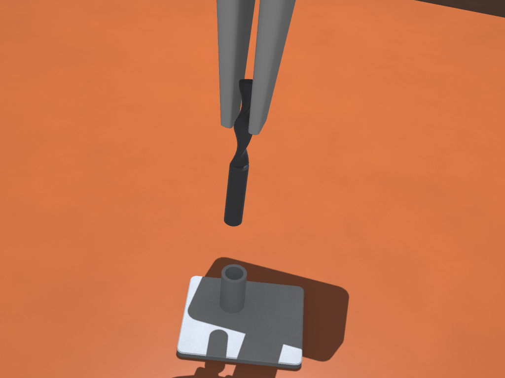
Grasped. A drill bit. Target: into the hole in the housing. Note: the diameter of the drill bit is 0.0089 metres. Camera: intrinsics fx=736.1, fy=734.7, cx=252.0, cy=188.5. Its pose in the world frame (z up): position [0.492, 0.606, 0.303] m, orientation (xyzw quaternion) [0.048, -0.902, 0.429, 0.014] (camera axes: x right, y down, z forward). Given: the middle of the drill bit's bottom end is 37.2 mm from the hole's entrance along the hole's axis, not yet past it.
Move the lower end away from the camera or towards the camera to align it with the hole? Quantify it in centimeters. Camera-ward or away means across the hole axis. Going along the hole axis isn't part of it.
0.15 cm away
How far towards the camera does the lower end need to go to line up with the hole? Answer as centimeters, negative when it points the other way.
-0.15
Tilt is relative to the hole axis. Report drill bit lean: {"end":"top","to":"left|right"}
{"end":"top","to":"right"}
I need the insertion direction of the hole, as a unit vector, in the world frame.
[0.00, 0.00, -1.00]
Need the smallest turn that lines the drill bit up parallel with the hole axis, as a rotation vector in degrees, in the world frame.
[0, 2, 0]
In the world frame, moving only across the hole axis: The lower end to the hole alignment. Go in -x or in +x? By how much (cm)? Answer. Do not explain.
0.24 cm -x
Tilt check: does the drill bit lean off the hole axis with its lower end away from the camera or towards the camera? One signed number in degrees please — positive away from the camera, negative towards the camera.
0
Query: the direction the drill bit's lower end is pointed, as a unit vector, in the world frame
[0.04, -0.01, -1.00]
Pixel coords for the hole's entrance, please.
(234,273)
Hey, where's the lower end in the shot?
(232,221)
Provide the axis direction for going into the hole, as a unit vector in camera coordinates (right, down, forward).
[-0.07, 0.77, 0.63]
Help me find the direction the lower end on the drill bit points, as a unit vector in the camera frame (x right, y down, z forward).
[-0.10, 0.76, 0.64]
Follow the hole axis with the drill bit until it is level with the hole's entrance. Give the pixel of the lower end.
(229,274)
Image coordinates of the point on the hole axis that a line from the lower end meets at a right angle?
(238,219)
